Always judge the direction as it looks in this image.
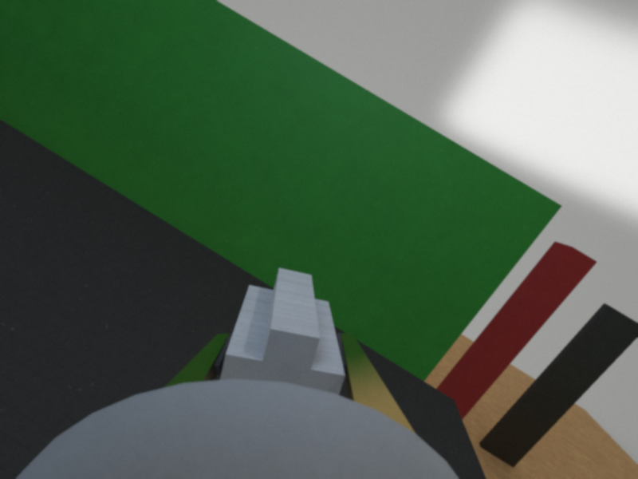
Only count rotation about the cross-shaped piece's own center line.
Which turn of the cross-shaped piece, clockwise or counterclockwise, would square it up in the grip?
Counterclockwise
